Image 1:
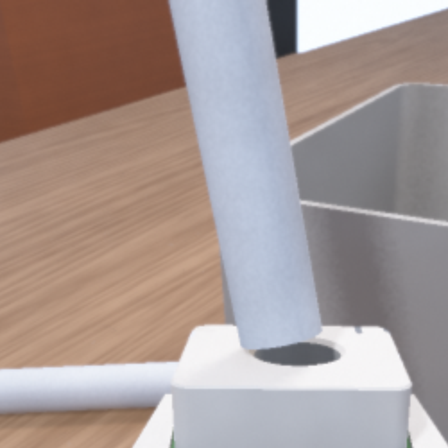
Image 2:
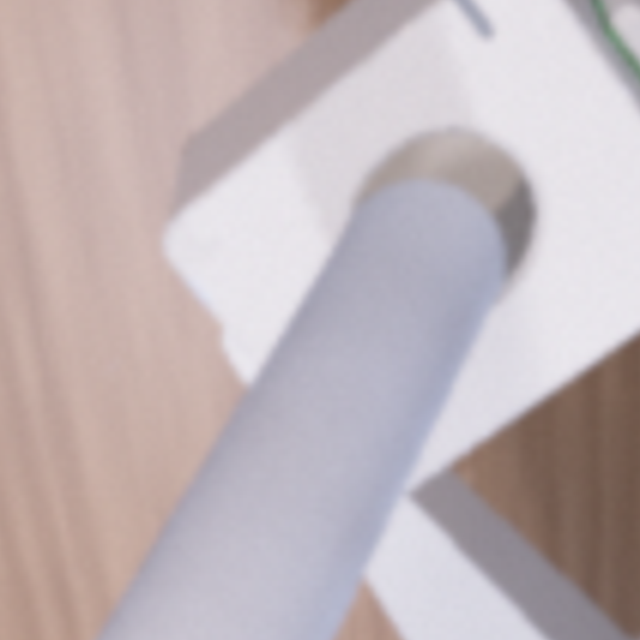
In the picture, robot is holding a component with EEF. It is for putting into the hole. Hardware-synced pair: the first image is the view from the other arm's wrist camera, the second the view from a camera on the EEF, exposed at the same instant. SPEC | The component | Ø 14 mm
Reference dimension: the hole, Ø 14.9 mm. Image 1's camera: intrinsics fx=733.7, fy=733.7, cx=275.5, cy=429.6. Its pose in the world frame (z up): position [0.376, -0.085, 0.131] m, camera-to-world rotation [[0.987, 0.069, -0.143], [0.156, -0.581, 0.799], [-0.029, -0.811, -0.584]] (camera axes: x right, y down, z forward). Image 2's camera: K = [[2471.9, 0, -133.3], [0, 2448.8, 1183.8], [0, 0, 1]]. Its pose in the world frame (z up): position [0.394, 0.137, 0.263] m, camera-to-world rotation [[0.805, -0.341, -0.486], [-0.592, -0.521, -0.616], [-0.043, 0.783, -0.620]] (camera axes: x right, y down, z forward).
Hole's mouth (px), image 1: [297, 350]
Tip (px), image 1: [281, 338]
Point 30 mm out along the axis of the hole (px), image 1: [300, 163]
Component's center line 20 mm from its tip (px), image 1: [258, 216]
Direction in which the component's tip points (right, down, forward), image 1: [0.19, 0.94, 0.30]
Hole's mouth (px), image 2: [444, 227]
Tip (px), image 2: [420, 263]
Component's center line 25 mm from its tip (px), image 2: [348, 397]
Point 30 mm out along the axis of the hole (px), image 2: [448, 376]
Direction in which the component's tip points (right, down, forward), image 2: [0.37, -0.66, 0.65]
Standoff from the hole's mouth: 2.3 mm
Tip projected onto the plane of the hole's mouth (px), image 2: [420, 253]
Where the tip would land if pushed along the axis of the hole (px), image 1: [281, 351]

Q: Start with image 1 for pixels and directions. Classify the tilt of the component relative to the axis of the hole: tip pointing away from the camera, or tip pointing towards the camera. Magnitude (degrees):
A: 6.2 degrees towards
